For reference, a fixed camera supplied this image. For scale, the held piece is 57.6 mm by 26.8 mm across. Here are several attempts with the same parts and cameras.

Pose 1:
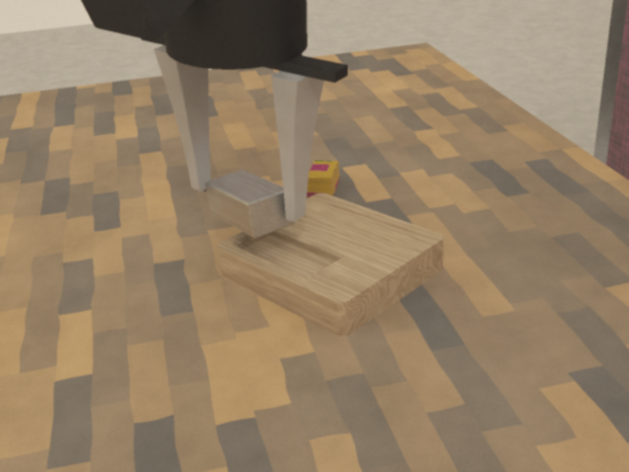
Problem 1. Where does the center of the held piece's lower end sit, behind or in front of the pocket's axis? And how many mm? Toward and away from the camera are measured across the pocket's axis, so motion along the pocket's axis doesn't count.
behind, 18 mm
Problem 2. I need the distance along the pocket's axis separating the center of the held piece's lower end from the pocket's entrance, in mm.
12 mm

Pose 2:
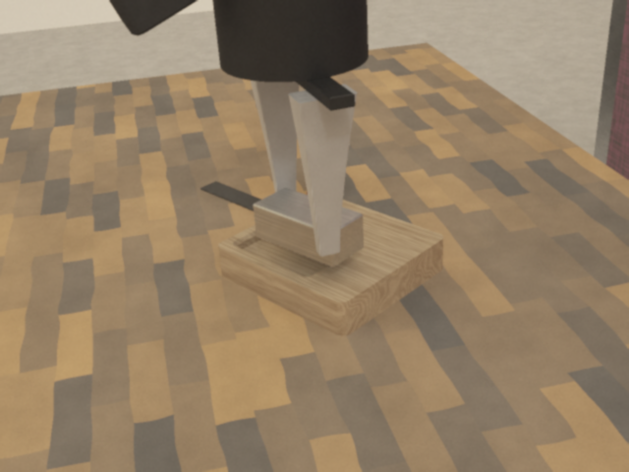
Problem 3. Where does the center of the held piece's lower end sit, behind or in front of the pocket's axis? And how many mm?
in front, 12 mm
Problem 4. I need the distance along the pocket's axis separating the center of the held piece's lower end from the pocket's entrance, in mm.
10 mm

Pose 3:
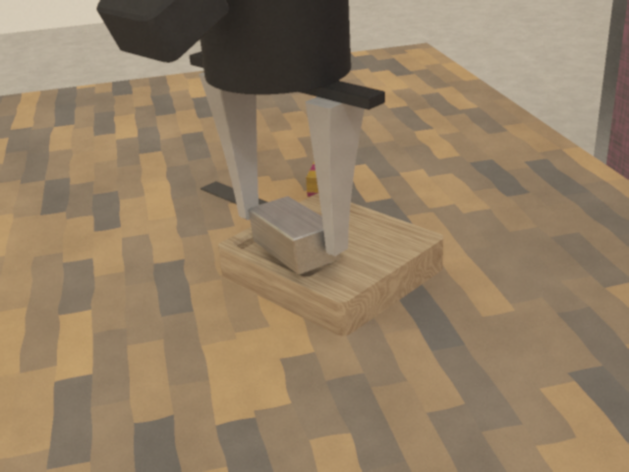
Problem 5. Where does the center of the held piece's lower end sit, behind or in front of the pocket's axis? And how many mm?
in front, 9 mm
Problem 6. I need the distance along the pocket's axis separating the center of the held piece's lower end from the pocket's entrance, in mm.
4 mm
